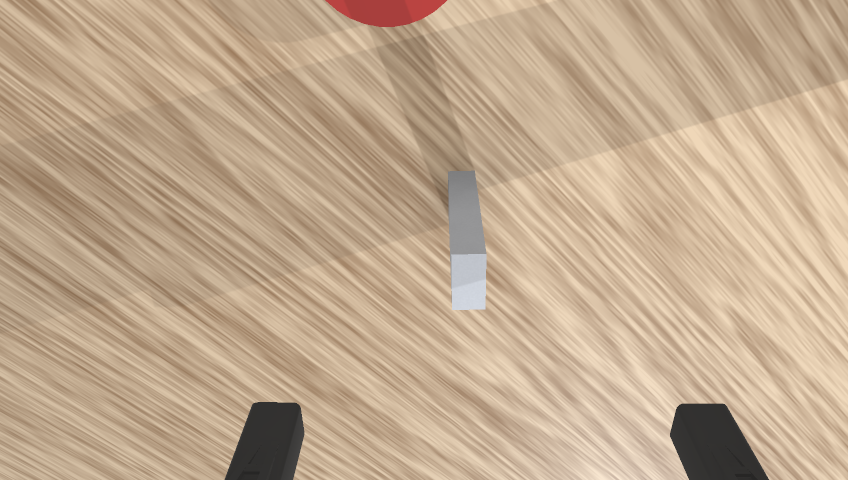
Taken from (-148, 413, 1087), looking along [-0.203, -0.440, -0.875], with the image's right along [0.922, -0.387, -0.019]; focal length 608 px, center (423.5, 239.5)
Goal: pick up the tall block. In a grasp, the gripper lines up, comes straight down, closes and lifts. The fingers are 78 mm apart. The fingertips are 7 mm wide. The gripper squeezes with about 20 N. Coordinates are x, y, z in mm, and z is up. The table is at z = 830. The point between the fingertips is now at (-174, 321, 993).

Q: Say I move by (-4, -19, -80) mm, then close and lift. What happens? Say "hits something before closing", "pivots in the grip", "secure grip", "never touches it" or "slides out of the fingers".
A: never touches it
